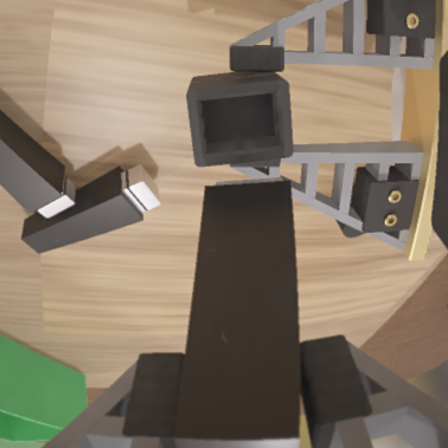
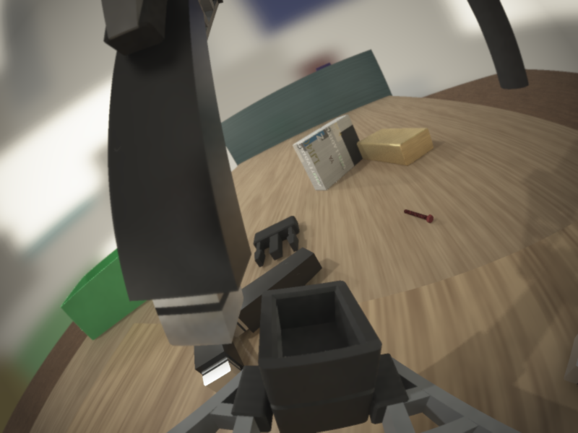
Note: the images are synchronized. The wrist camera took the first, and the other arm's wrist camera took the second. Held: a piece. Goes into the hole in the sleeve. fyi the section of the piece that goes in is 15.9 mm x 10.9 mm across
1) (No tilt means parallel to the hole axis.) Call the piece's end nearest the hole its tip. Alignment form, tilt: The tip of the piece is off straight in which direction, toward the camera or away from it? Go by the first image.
The tip is off straight by 2.2° toward the camera.
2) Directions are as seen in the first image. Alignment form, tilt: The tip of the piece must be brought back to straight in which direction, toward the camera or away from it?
The tip must be brought back 2.2° away from the camera.
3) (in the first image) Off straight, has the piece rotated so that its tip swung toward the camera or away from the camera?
Toward the camera
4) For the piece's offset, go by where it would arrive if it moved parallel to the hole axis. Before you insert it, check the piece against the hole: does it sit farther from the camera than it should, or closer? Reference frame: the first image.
Farther
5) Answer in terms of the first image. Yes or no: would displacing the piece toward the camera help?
Yes
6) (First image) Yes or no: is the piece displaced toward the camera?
No
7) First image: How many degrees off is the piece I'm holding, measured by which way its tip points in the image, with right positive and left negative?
6.1°
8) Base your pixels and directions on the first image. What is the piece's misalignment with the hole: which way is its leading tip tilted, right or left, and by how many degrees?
Right, 6.1 degrees
